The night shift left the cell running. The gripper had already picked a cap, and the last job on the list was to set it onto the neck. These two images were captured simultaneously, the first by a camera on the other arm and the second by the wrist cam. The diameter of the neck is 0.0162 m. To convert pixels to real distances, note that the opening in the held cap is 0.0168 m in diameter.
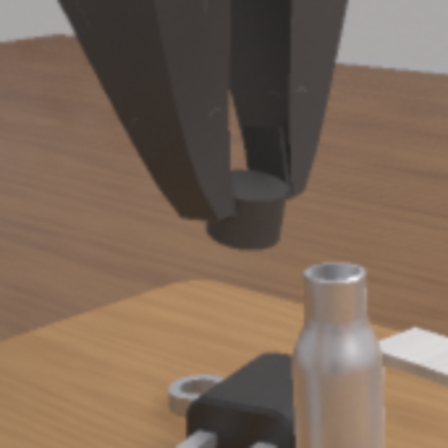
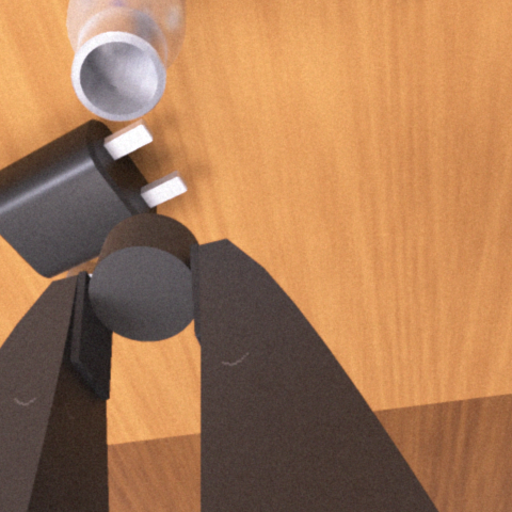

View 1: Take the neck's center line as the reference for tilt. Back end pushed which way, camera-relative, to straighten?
Away from the camera.
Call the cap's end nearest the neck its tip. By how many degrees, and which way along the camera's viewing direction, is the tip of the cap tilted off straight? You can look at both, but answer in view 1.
9.6° away from the camera
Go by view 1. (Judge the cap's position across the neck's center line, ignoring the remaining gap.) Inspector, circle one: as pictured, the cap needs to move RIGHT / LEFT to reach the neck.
Right
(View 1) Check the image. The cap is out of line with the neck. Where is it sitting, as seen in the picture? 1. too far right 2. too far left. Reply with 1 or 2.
2
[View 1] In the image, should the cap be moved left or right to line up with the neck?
Right
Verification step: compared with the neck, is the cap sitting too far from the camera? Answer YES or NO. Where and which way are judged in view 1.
YES
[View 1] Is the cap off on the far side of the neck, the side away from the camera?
Yes
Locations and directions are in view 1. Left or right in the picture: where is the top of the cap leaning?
Right
